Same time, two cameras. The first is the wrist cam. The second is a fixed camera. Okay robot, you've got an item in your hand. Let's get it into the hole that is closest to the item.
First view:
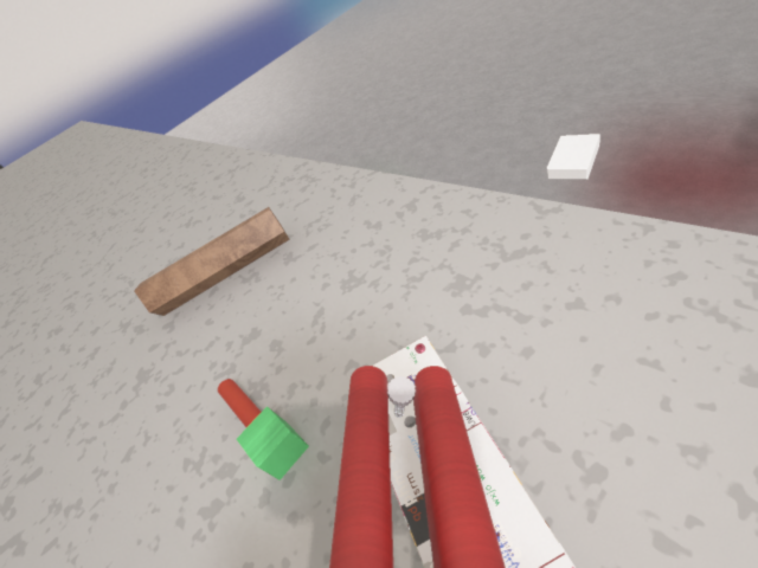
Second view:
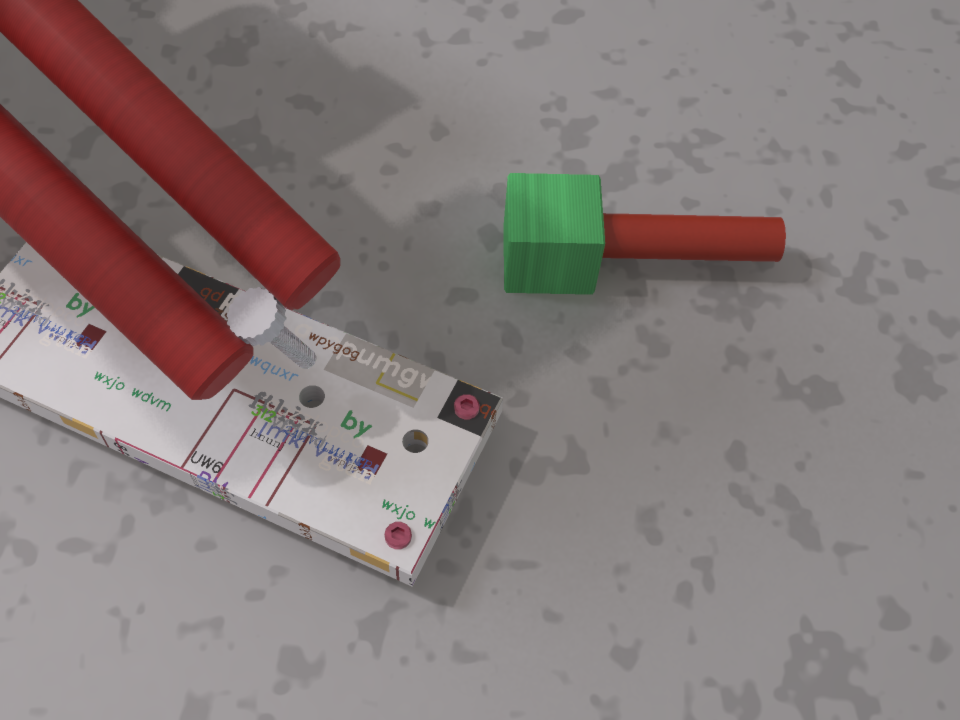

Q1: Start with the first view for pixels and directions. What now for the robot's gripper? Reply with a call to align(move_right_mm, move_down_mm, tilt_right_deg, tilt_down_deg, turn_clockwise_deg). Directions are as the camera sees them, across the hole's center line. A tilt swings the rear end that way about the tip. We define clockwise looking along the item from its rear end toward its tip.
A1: align(1.2, -1.1, -20, -6, 0)
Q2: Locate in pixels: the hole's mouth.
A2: [410, 421]
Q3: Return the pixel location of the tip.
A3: [398, 412]
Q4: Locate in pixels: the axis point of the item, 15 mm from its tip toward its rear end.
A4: [400, 397]
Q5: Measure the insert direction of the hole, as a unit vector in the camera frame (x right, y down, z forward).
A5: [0.34, 0.65, 0.68]
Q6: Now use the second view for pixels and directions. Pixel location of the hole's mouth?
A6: [311, 396]
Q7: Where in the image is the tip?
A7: [307, 359]
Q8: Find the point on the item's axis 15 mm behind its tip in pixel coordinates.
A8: [271, 329]
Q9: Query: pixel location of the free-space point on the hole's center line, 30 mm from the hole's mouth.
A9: [295, 312]
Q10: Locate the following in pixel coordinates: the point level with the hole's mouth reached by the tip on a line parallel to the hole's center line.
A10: [312, 389]
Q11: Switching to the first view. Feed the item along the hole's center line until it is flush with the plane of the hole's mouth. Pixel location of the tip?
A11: [407, 424]
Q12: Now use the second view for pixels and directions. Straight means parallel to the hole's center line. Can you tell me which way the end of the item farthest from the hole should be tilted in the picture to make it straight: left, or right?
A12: Right
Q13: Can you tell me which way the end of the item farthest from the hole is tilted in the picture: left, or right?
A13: Left
